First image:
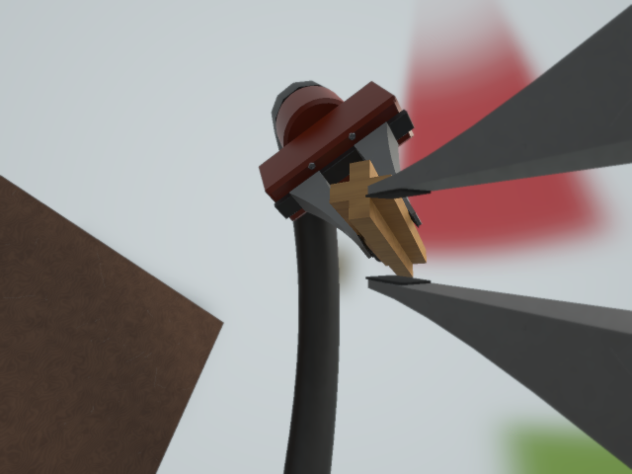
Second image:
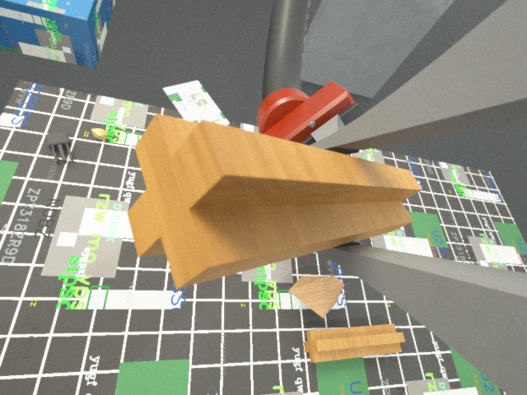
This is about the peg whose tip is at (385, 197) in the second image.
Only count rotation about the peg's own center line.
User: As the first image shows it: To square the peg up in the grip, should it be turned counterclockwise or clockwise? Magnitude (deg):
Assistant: Counterclockwise, 31°
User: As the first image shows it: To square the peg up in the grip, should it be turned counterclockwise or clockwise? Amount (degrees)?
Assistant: Counterclockwise, 31°
